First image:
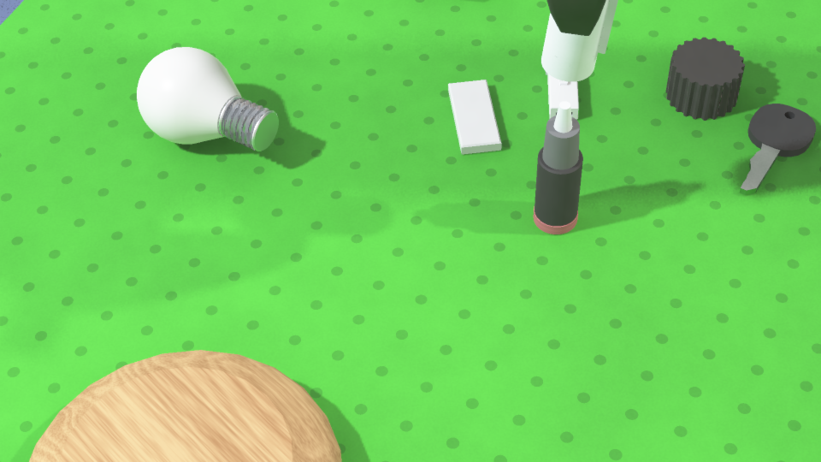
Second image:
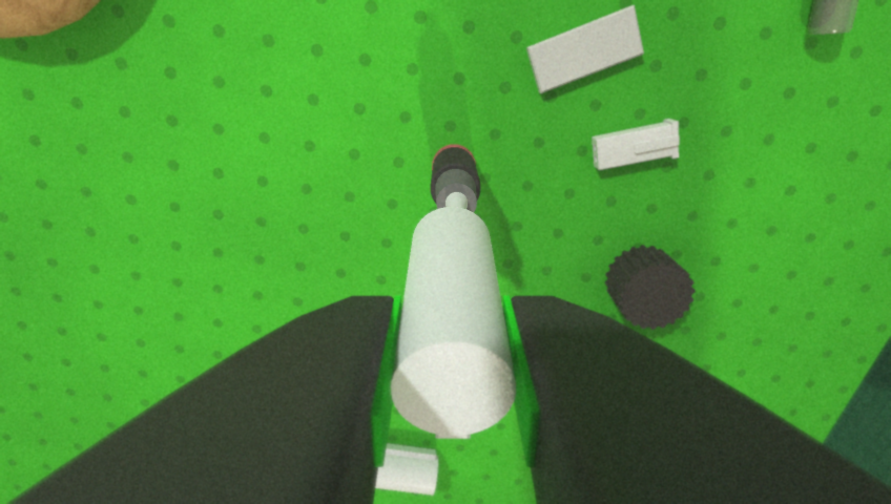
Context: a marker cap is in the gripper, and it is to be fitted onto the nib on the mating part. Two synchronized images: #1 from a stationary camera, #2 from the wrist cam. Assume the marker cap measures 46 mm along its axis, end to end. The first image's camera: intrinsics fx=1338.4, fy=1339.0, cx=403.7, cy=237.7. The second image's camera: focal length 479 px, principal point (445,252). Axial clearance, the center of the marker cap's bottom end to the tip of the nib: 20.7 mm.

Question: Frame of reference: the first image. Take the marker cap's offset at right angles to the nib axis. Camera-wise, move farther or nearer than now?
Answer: Farther
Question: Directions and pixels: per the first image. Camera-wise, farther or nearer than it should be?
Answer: Nearer
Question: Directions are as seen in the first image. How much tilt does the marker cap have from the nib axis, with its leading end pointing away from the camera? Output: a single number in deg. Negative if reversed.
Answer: 1
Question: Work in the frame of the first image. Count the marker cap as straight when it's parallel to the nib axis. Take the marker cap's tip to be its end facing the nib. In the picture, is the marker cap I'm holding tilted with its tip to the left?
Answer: Yes
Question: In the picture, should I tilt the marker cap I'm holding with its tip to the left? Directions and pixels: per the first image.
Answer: No
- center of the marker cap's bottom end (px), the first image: (567,63)
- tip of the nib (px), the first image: (564,105)
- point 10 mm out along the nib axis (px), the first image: (566,83)
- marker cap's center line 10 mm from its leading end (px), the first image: (572,40)
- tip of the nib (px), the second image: (457,213)
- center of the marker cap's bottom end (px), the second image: (451,242)
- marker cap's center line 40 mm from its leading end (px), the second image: (453,361)
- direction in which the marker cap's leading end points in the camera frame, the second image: [0.00, -0.47, 0.88]
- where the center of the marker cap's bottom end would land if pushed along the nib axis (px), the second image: (450,213)
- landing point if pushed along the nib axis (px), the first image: (563,108)
